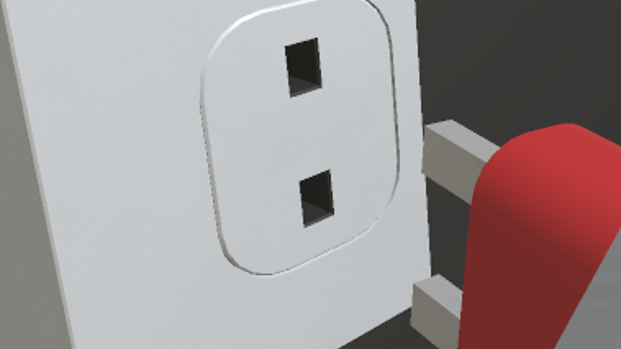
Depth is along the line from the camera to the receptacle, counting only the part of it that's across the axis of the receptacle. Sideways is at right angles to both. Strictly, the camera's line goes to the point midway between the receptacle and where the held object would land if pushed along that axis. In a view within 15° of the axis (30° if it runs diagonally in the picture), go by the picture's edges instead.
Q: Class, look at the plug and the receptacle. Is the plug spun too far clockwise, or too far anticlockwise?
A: clockwise
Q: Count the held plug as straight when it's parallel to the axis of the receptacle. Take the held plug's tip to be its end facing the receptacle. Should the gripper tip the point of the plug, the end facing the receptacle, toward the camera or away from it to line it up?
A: Toward the camera
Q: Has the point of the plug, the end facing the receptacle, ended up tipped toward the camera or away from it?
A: Away from it
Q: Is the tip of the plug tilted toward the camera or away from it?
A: away
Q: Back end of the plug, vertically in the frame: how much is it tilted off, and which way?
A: 9°, down
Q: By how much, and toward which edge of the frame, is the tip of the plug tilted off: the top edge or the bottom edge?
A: 9° toward the top edge
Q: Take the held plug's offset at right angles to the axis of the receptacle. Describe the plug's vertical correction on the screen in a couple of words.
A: Move it up
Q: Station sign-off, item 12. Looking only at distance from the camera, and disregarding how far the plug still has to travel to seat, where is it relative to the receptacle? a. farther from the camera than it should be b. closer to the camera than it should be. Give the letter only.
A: b
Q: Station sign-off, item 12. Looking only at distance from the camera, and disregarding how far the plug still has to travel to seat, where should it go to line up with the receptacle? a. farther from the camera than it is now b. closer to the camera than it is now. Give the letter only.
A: a
